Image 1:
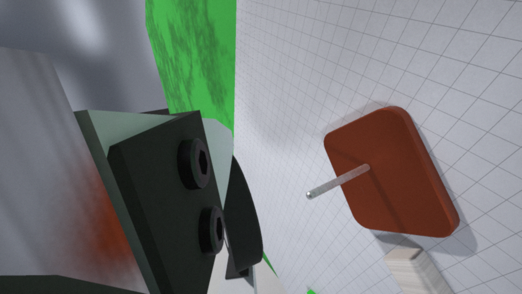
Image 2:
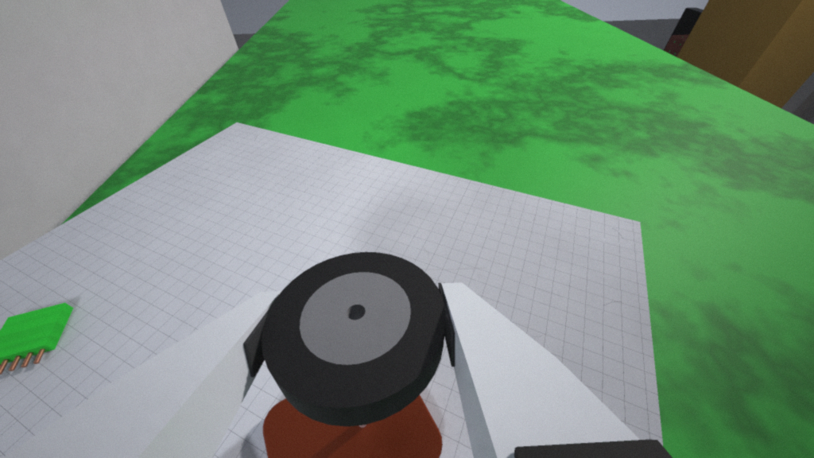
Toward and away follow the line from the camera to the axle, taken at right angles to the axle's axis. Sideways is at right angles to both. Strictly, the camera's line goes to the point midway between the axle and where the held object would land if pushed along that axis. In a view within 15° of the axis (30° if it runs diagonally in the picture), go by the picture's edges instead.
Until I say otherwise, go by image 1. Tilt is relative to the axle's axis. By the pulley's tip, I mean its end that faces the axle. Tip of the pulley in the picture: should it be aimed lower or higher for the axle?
higher

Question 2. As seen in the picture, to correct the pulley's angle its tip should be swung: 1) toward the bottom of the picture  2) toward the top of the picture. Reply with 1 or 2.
2

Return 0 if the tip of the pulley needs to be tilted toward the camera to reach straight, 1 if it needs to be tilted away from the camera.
1

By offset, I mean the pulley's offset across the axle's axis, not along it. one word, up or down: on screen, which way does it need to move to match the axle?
down
